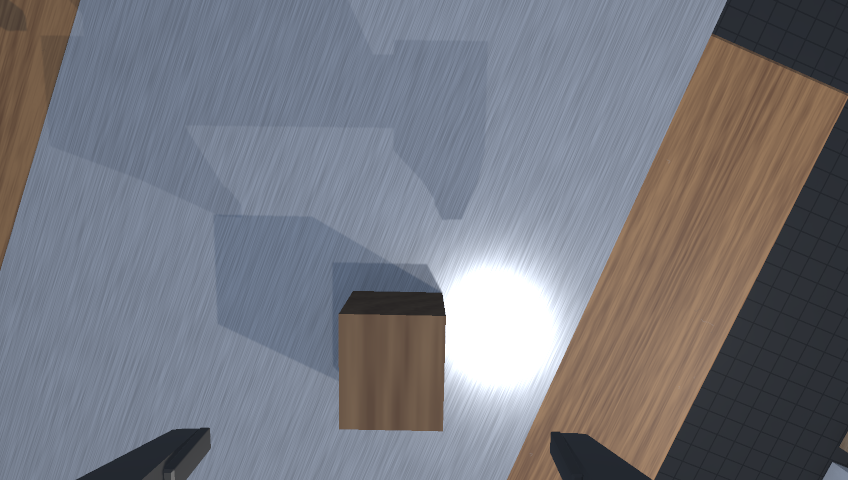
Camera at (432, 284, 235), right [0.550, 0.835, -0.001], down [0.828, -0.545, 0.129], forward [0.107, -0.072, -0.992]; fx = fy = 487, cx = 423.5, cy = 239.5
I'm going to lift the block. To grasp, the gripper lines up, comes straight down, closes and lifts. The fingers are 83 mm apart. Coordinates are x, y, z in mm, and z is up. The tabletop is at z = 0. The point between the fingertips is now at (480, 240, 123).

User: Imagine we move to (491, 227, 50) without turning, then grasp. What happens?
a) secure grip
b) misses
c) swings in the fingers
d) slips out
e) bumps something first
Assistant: b

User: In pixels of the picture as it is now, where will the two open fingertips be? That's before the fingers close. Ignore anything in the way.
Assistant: (281, 378) and (490, 380)

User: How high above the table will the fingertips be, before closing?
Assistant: 50 mm

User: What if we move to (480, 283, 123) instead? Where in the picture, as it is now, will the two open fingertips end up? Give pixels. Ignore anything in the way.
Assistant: (356, 344) and (703, 348)

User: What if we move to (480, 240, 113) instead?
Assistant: (228, 416) and (539, 420)

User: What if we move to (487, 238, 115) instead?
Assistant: (236, 445) and (551, 449)

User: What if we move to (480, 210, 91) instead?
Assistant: (178, 432) and (441, 435)
